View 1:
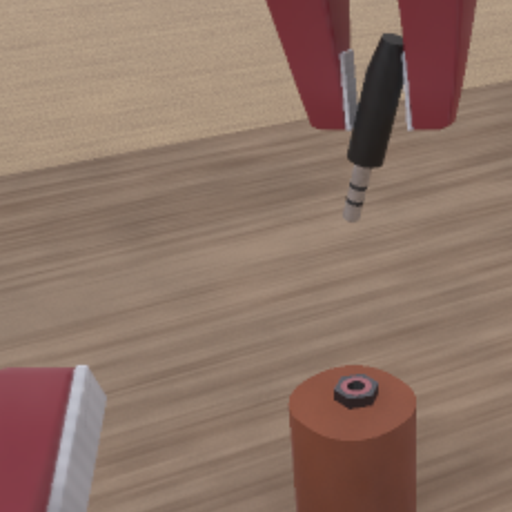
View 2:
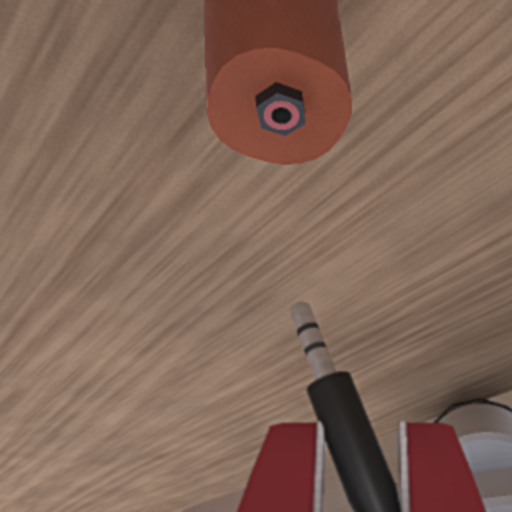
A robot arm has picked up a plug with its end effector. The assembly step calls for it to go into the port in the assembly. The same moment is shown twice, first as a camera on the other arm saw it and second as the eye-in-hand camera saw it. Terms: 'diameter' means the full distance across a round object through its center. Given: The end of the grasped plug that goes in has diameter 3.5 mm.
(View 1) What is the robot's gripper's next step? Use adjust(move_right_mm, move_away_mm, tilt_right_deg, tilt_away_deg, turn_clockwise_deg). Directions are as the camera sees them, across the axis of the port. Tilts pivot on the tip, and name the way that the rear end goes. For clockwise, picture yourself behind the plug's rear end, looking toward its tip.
adjust(0.0, 0.0, -13, 6, 0)
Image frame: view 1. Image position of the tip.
(350, 219)
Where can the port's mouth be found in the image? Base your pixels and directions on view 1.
(356, 386)
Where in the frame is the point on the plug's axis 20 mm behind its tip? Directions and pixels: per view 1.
(371, 131)
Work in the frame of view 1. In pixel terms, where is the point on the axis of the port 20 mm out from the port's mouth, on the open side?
(353, 306)
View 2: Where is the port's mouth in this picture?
(281, 115)
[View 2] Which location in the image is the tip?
(298, 306)
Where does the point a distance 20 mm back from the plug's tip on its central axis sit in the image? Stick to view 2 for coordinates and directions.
(342, 418)
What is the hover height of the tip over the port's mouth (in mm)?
40 mm
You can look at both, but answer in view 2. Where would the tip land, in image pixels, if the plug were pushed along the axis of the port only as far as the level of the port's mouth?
(281, 115)
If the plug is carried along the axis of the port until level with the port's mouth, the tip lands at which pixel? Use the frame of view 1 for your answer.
(356, 386)
